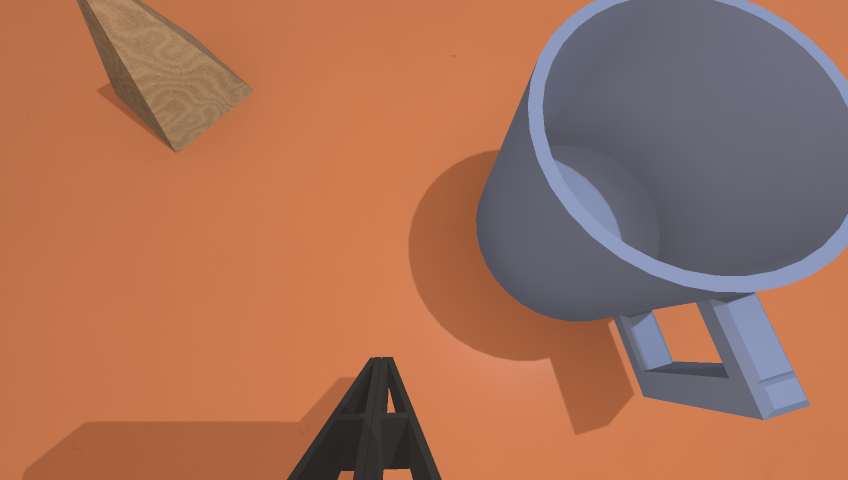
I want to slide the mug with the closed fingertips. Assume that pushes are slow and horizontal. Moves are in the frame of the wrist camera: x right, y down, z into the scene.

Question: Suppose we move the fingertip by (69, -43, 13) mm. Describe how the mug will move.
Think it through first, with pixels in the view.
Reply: The push goes from (382, 370) to (591, 229).
In the view, it goes mostly right.
The center of mass is at (612, 212). Projected to the push's height, it's at (617, 208).
The push's line passes through the center of mass.
Pushing right, through the center of mass, slides it with almost no turn.
Answer: It slides along with almost no turn.
